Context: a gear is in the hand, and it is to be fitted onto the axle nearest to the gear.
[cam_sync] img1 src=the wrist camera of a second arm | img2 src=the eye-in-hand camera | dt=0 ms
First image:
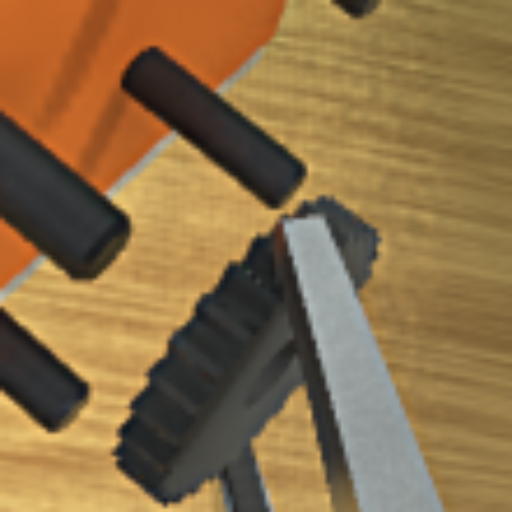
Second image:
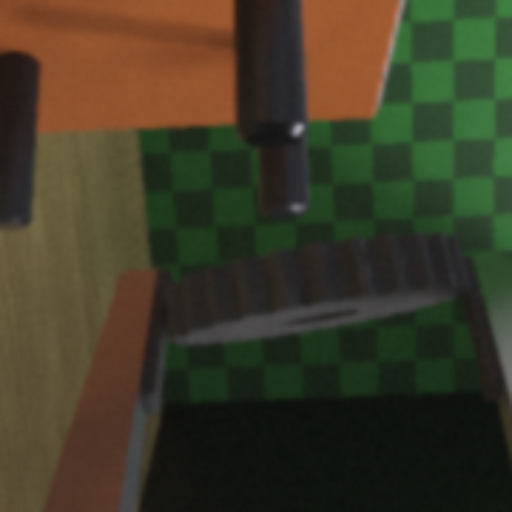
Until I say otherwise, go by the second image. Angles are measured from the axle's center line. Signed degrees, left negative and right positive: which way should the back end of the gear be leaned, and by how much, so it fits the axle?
-7°
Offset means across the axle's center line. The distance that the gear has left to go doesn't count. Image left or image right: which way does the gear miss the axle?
Image right
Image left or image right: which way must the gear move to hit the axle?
Image left
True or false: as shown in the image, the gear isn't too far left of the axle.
True
